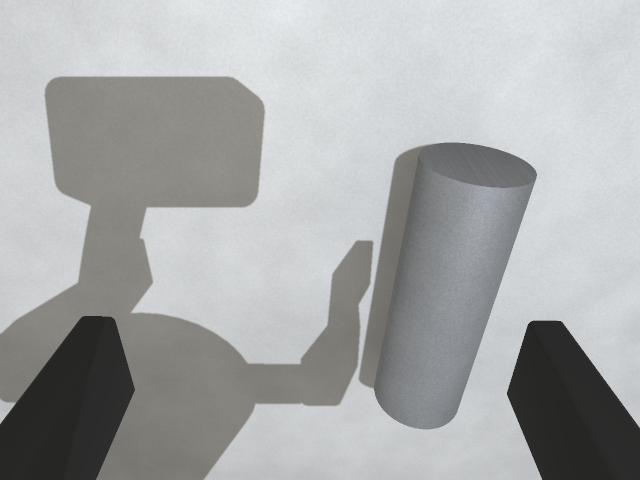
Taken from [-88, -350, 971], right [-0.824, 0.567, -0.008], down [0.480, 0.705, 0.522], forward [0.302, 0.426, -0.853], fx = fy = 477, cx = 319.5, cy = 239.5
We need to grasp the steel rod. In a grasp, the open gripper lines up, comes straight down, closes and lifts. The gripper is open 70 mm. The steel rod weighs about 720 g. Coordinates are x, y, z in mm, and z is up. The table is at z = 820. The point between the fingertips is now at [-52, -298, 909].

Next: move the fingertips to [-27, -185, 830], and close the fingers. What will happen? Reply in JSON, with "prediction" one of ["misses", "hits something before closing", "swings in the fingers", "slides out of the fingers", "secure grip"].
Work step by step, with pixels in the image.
Open fingertips: [341, 402] and [501, 404]
Their height above the table: 10 mm
Way in: clear.
Between the pads: nothing. They close 4 mm to the side of it.
Answer: {"prediction": "misses"}
